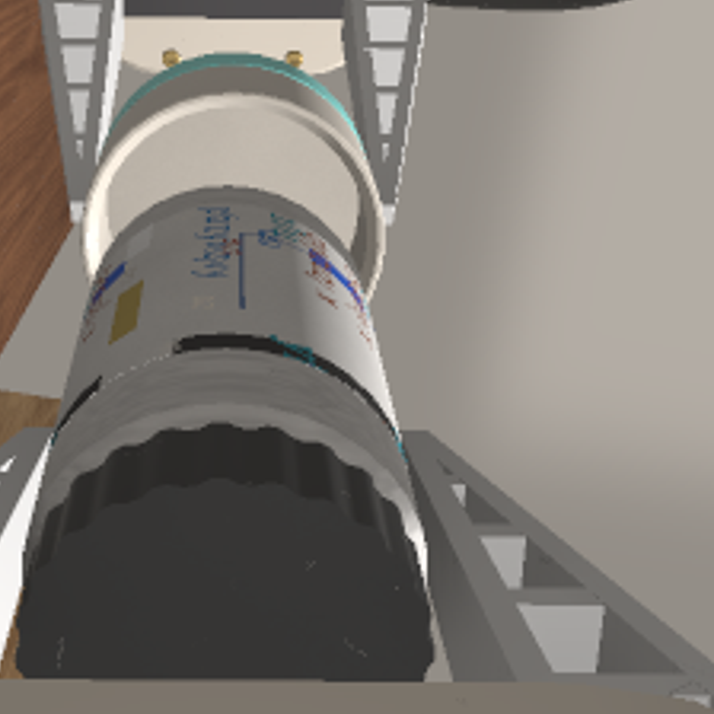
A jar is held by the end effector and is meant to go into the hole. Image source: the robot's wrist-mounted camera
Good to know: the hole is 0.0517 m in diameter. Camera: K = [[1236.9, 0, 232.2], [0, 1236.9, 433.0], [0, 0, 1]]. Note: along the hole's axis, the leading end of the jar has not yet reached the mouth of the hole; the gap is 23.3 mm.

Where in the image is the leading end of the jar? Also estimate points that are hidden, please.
[227, 315]
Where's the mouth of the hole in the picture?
[232, 245]
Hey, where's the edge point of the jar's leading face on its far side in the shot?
[227, 426]
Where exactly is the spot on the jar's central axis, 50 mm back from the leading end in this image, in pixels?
[226, 457]
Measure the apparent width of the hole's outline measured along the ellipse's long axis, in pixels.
270 px
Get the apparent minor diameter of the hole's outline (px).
255 px
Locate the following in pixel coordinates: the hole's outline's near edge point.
[233, 110]
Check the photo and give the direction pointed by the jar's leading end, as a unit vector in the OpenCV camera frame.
[0.00, -0.48, 0.88]
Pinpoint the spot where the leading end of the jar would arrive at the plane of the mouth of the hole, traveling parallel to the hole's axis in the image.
[227, 267]
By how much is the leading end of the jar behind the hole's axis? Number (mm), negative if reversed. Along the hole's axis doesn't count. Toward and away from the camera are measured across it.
4.4
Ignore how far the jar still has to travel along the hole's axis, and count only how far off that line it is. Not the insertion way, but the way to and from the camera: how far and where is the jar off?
4.4 mm too far from the camera
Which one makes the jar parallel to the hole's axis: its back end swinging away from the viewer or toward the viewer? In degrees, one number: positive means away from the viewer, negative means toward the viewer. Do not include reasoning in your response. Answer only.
0.0
